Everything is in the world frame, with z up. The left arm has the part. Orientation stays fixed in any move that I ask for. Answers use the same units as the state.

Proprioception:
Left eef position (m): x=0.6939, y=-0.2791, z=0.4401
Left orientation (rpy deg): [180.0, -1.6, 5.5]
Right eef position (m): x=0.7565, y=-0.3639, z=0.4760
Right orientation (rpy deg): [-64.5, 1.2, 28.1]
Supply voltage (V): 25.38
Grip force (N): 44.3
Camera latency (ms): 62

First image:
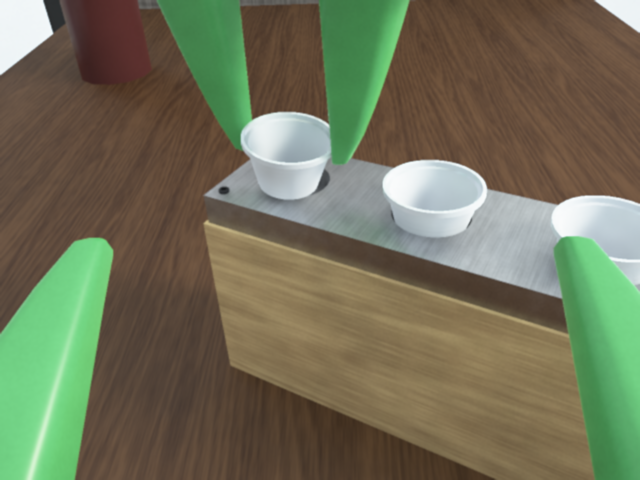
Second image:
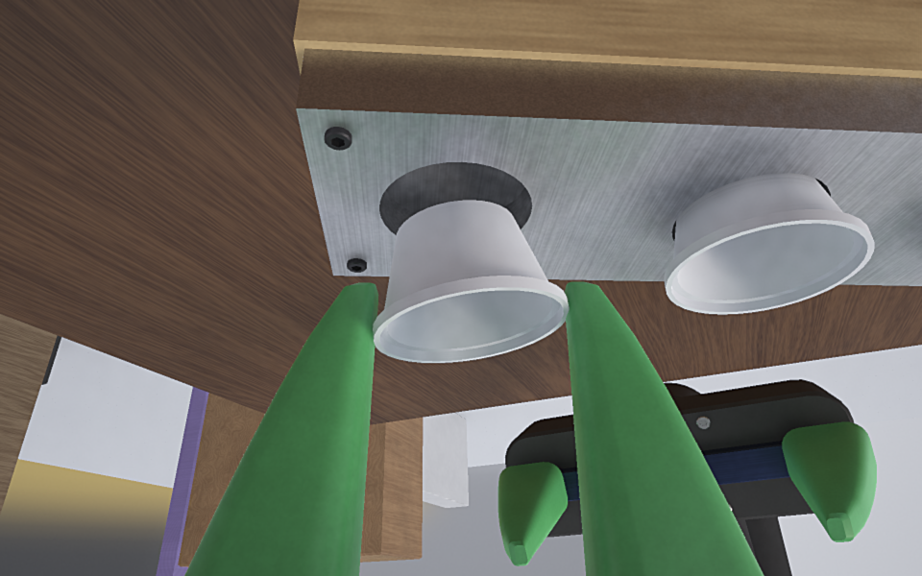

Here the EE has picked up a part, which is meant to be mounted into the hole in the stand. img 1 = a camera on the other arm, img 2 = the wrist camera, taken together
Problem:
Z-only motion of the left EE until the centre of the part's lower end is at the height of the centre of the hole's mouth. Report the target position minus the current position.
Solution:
x=0.0000, y=0.0000, z=-0.0017
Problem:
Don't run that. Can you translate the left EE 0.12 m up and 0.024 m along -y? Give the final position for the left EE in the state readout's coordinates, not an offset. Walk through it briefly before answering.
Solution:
Now at x=0.6939, y=-0.2791, z=0.4401
Move by x=0.0000, y=-0.0240, z=0.1200
x: 0.6939 + 0.0000 = 0.6939
y: -0.2791 - 0.0240 = -0.3031
z: 0.4401 + 0.1200 = 0.5601
So: x=0.6939, y=-0.3031, z=0.5601
